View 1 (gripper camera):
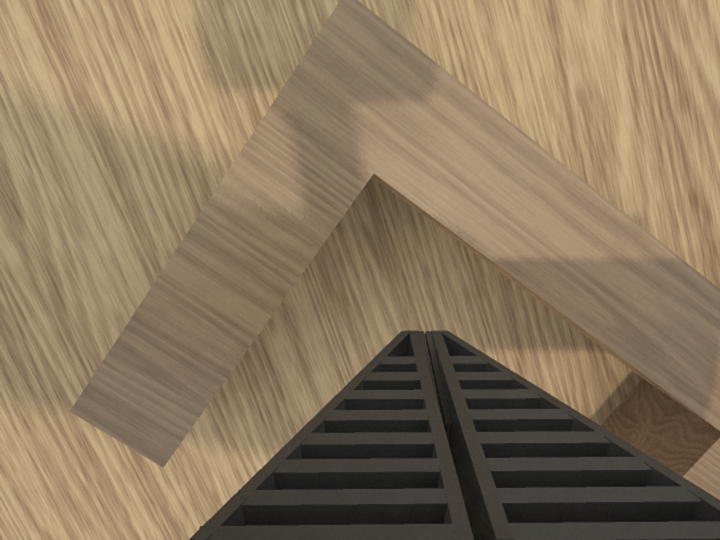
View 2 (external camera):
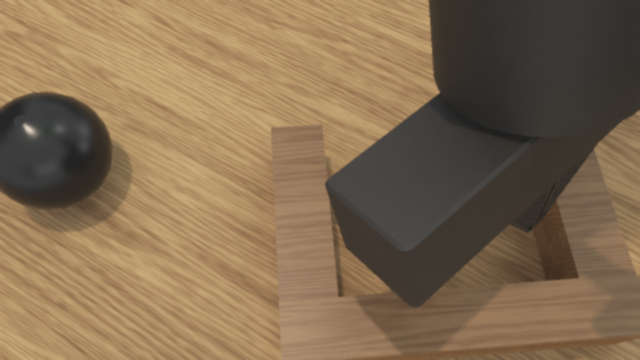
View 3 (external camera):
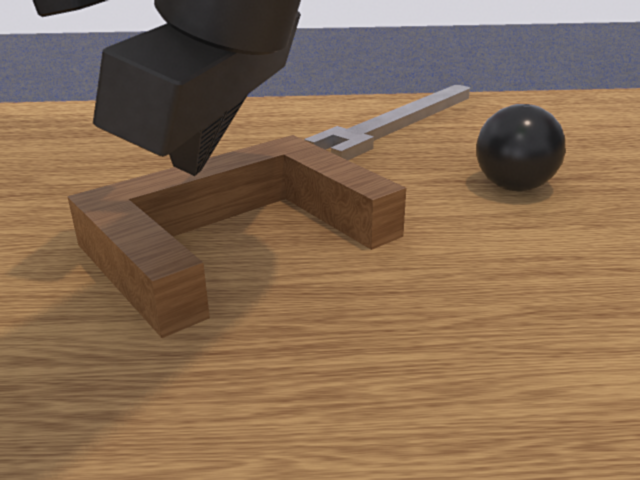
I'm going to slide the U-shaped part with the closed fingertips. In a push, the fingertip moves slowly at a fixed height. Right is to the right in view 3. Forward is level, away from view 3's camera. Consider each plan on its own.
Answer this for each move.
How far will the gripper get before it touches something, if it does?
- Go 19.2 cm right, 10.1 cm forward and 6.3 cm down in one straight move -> About 7.8 cm
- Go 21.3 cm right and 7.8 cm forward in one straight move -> About 20.6 cm
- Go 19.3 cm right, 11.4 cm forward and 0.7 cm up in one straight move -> All the way
